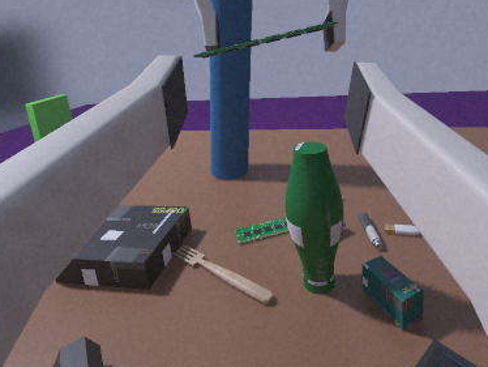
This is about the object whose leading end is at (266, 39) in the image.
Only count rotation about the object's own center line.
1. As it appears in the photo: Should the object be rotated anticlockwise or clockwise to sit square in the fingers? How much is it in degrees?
Clockwise, 11°

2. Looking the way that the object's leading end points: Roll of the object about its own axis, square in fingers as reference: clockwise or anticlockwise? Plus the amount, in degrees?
Clockwise, 11°

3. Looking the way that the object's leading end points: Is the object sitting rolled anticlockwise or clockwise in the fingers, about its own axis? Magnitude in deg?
Clockwise, 11°
